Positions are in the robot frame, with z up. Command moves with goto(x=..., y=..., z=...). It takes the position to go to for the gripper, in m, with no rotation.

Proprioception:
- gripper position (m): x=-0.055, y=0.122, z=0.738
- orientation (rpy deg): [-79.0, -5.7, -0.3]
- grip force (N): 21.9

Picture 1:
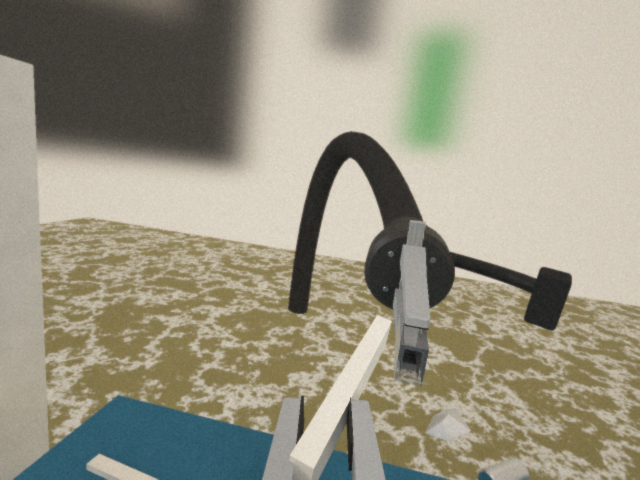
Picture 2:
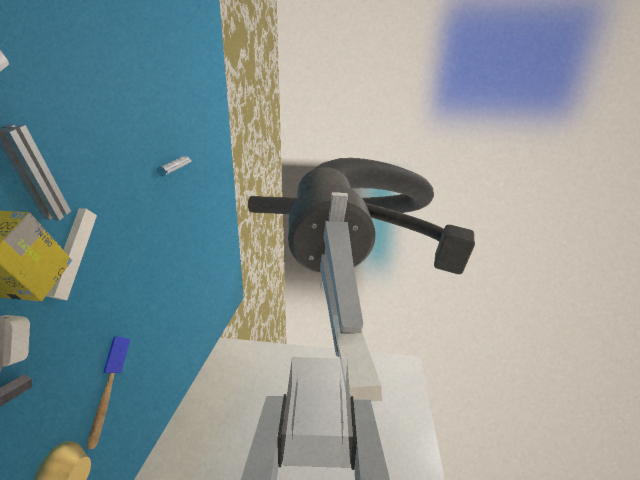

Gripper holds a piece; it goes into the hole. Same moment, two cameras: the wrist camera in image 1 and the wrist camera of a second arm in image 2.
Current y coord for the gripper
0.122 m
